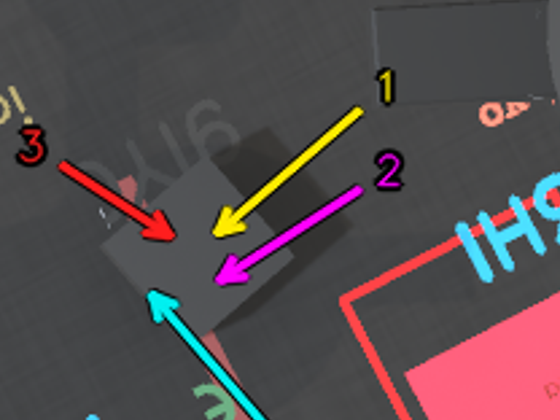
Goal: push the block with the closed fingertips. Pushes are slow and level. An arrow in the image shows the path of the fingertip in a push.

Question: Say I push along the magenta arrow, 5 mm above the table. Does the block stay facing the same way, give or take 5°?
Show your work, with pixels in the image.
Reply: The push goes from (358, 190) to (220, 279).
In the image, it goes mostly left.
The center of mass is at (195, 252).
The push's line passes below the center of mass.
Pushing left, below the center of mass, turns it clockwise.
Answer: No.
